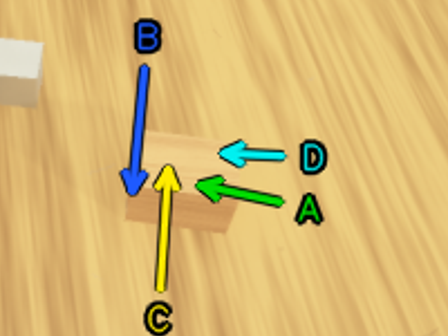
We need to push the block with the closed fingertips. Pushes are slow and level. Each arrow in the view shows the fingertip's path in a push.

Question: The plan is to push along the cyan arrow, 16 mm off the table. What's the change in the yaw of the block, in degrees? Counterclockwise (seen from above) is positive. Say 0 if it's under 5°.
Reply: 8

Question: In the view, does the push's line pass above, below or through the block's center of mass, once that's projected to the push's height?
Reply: Above it

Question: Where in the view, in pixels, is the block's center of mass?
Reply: (181, 181)

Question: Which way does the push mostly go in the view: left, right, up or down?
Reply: left

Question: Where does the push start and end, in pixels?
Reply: From (281, 155) to (223, 153)
